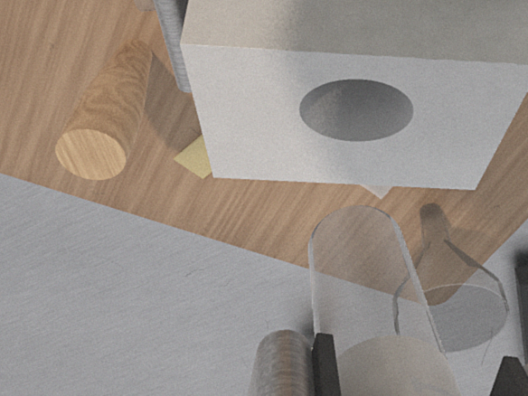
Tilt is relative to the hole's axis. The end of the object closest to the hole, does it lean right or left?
It leans left.
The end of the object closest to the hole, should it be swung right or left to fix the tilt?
It should be swung right.
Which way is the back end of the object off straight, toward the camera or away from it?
Toward the camera, by 38°.
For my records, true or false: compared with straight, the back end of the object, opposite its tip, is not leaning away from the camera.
True
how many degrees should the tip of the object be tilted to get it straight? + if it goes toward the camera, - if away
+38°
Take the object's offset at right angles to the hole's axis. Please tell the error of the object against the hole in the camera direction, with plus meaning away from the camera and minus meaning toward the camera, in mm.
+1.7 mm
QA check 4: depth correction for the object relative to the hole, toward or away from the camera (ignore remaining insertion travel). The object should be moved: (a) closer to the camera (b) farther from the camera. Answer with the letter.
a
